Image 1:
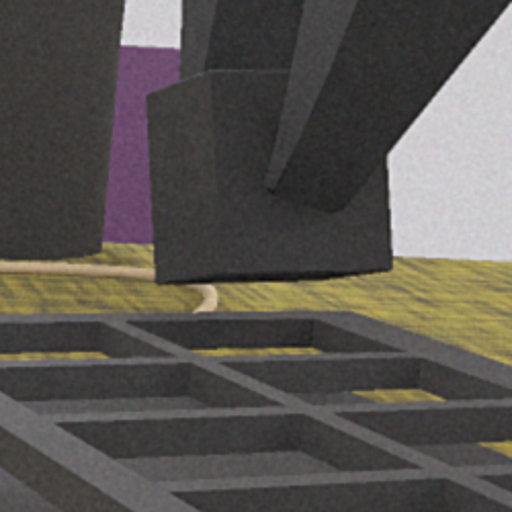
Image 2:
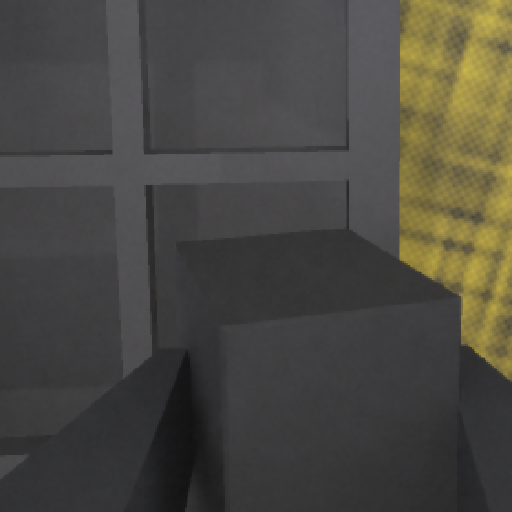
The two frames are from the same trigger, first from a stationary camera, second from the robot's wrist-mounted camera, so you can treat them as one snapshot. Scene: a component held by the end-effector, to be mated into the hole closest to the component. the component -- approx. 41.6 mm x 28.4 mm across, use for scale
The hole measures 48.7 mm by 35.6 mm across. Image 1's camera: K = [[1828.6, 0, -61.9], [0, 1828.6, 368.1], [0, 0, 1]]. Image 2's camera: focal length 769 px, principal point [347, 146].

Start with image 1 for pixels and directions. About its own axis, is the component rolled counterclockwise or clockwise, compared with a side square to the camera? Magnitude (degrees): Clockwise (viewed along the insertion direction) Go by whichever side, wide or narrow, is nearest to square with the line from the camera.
counterclockwise, 32 degrees
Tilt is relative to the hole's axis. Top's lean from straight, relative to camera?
12° away from the camera.
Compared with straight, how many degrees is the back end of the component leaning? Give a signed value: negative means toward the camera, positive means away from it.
+12°
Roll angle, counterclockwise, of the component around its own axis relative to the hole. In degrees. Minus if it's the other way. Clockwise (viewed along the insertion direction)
0
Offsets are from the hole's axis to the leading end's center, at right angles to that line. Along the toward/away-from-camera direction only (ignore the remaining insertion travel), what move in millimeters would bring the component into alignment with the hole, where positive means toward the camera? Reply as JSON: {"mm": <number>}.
{"mm": 4}
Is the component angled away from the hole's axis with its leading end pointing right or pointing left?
right
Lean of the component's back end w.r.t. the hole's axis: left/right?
left
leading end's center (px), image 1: [272, 278]
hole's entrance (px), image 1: [261, 336]
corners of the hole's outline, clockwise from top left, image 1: [122, 321], [314, 318], [406, 351], [202, 356]
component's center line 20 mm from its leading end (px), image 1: [268, 185]
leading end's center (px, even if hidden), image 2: [265, 357]
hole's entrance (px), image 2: [251, 316]
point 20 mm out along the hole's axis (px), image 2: [245, 360]
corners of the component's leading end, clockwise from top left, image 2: [176, 244], [342, 230], [345, 459], [185, 489]
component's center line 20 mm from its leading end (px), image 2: [298, 408]
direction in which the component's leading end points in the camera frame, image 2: [-0.33, -0.10, 0.94]
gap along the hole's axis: 12 mm
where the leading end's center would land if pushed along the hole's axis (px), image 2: [267, 331]
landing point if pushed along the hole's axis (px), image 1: [267, 333]
